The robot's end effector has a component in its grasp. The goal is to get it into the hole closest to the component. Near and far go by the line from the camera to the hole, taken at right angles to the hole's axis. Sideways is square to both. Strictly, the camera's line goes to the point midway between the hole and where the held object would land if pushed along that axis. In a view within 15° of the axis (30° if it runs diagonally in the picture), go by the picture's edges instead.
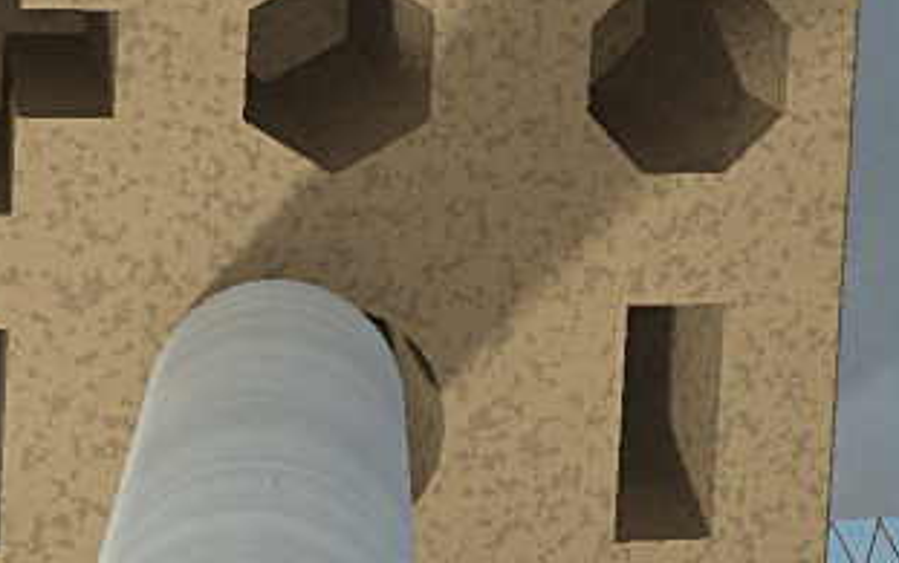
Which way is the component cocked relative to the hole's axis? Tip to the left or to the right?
right
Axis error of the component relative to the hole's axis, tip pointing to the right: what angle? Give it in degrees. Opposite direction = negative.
10
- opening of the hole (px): [321, 432]
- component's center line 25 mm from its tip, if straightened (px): [332, 536]
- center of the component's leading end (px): [276, 406]
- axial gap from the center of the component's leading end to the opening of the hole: 3.8 mm
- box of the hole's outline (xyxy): [194, 307, 444, 557]
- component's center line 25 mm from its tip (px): [262, 535]
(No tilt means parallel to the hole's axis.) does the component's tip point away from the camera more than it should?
yes
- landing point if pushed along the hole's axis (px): [269, 390]
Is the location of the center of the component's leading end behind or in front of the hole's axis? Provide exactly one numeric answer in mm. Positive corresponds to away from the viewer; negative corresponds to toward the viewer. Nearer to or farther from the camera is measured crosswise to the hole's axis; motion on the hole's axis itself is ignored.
-5.6
